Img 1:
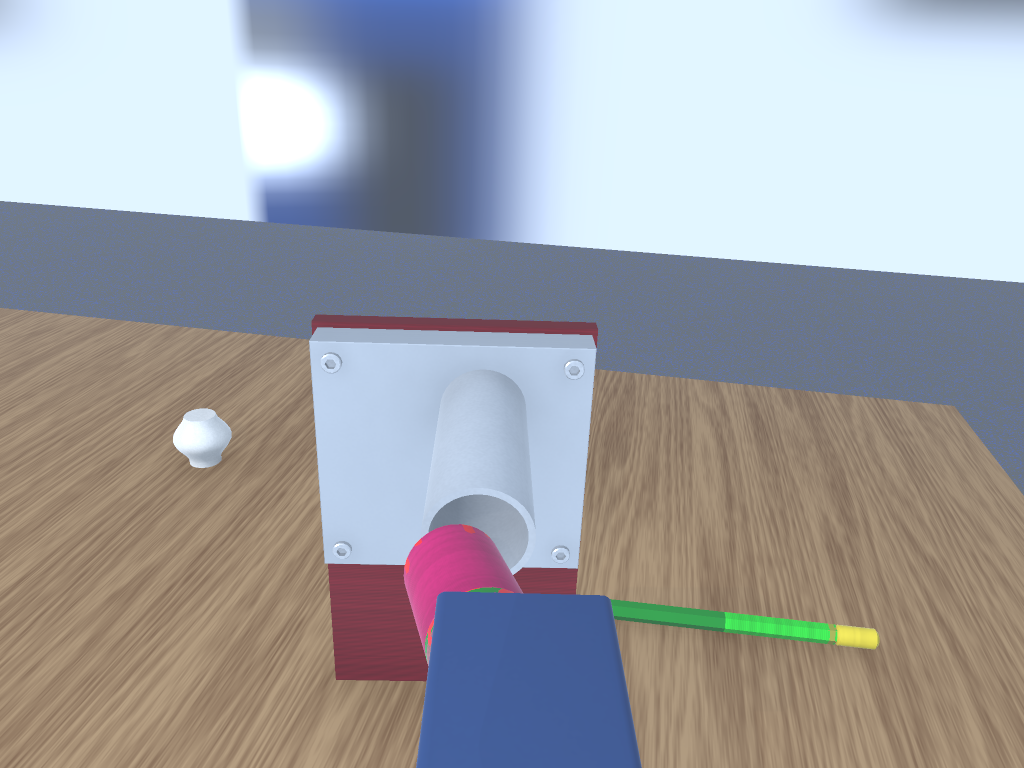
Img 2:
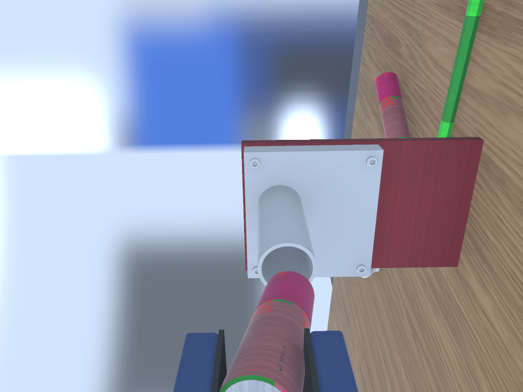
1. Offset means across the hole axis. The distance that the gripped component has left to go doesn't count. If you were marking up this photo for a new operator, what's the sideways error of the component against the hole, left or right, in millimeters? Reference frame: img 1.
Left, 4.6 mm
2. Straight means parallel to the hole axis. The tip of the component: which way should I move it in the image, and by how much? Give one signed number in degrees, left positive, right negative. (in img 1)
-13.2°
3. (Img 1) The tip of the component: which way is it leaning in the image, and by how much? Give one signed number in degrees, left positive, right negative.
13.2°
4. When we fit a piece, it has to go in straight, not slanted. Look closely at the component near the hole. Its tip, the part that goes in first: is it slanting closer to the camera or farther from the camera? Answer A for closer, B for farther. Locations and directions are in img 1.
B
